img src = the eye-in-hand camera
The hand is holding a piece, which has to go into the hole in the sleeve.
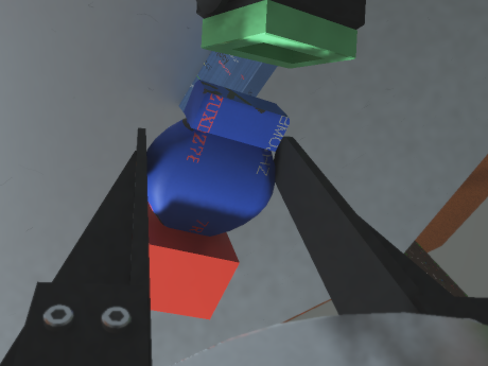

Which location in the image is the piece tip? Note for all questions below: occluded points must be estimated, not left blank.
(243, 98)

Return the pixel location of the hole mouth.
(279, 54)

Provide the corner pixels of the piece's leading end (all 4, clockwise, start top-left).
(199, 79), (275, 103), (289, 117), (207, 92)

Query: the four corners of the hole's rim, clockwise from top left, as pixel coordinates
(231, 49), (263, 42), (325, 58), (292, 63)

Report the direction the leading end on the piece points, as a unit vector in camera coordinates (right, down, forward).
[0.34, -0.85, -0.40]

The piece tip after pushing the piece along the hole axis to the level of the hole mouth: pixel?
(246, 44)

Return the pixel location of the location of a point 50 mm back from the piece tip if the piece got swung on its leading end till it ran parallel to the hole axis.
(234, 264)

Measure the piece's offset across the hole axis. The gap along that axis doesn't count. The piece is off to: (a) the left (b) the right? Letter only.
a

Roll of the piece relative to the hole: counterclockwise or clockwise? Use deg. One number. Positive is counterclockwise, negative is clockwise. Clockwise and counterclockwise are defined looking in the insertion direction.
22

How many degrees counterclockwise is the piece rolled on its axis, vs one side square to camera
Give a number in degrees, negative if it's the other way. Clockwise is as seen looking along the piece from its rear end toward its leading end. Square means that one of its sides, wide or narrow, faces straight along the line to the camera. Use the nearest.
-24

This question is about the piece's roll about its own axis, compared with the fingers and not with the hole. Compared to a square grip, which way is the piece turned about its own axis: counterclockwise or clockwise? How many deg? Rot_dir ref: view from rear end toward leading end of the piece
clockwise, 6°

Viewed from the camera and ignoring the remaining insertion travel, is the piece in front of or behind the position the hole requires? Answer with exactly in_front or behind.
in_front

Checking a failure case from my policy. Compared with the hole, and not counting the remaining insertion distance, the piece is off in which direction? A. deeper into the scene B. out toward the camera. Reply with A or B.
B

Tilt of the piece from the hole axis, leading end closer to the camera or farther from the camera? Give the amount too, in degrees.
closer, 21°

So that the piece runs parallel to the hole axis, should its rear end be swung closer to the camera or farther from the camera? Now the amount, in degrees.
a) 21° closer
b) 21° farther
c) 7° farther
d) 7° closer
a
